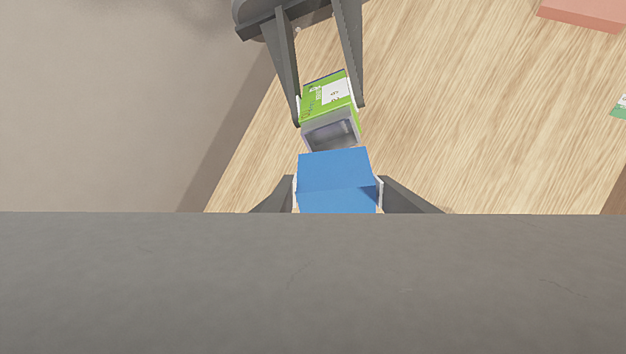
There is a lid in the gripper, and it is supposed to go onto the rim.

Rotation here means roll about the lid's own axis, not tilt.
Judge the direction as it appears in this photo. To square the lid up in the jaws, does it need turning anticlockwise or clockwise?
clockwise
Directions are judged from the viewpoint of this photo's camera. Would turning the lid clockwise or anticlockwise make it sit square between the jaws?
clockwise
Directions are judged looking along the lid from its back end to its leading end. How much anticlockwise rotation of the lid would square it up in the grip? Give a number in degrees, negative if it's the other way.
-9
